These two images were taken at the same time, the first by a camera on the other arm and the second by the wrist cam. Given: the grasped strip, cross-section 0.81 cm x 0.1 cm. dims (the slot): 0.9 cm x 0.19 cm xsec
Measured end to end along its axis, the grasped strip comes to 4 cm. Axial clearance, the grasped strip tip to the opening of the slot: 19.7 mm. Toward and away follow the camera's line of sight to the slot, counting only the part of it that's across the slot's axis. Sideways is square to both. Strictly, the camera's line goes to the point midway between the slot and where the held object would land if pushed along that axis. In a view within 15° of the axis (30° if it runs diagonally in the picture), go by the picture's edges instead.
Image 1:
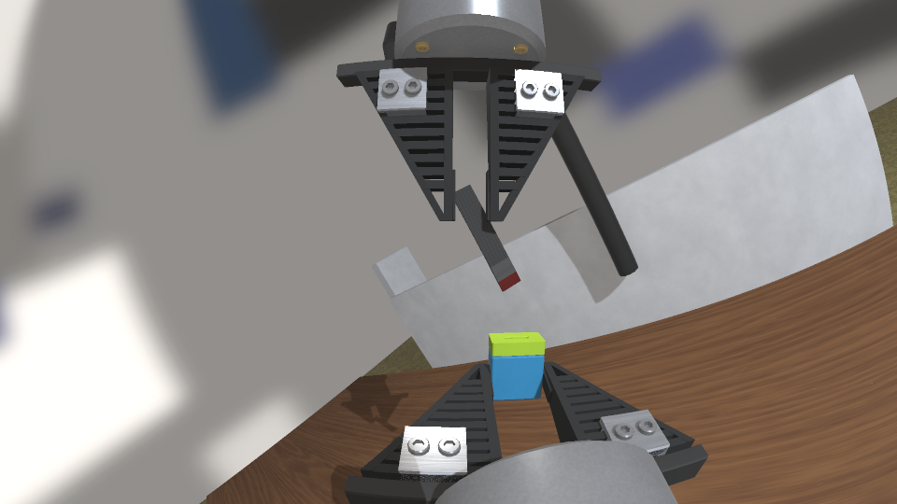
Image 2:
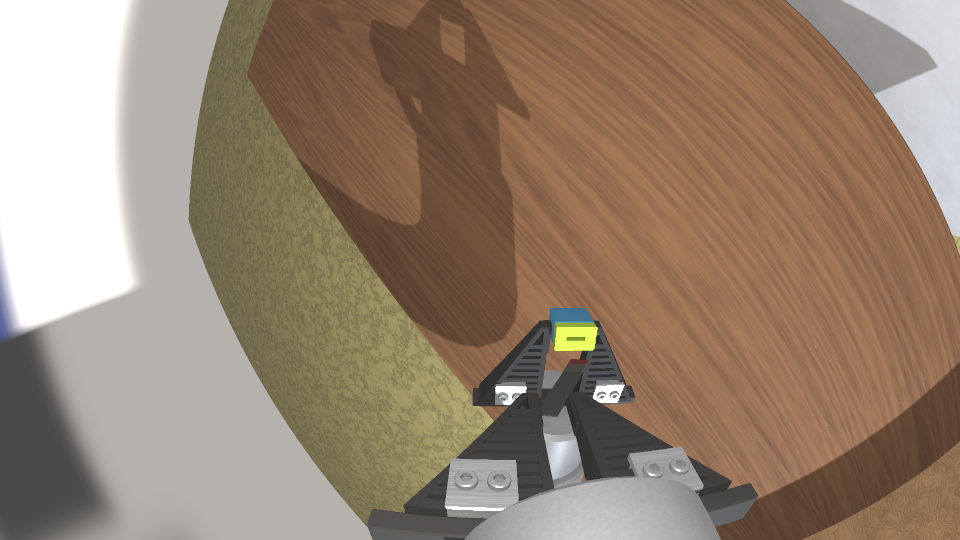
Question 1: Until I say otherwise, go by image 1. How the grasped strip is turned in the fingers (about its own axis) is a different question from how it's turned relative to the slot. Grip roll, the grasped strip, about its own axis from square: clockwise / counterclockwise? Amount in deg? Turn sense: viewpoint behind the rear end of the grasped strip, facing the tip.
Counterclockwise, 15°
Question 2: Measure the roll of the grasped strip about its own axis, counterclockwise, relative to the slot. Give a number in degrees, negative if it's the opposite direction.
+15
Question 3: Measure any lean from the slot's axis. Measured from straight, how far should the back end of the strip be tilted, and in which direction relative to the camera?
7°, away from the camera
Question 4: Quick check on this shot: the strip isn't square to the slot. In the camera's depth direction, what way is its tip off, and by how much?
Away from the camera, 7°
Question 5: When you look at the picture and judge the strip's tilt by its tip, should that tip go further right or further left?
The tip should go further left.
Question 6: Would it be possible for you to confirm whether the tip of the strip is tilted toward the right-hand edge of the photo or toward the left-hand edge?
It is tilted toward the right-hand edge.
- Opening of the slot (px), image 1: [516, 337]
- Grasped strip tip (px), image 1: [511, 286]
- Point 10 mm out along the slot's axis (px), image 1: [517, 311]
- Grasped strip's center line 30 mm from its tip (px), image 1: [473, 213]
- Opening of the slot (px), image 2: [576, 338]
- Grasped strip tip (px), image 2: [579, 360]
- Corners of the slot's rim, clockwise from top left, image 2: [567, 337], [585, 337], [584, 340], [566, 340]
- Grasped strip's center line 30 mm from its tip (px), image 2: [556, 399]
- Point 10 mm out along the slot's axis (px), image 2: [580, 349]
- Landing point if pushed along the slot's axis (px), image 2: [571, 339]
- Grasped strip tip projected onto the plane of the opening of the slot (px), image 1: [510, 337]
